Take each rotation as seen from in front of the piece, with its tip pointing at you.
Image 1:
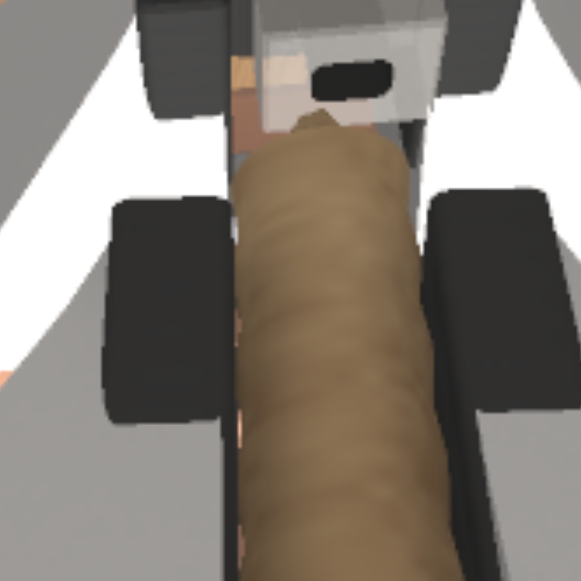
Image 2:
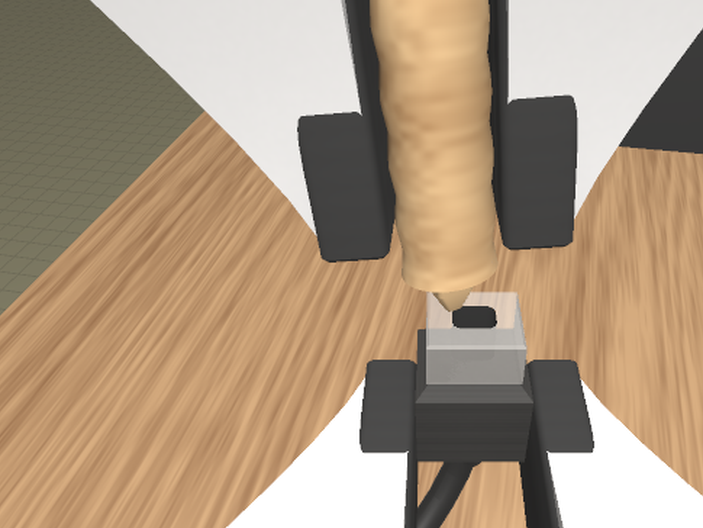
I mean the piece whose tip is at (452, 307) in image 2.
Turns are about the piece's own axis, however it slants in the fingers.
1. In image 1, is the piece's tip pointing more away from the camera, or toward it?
Away
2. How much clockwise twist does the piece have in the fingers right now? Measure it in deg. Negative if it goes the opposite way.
30
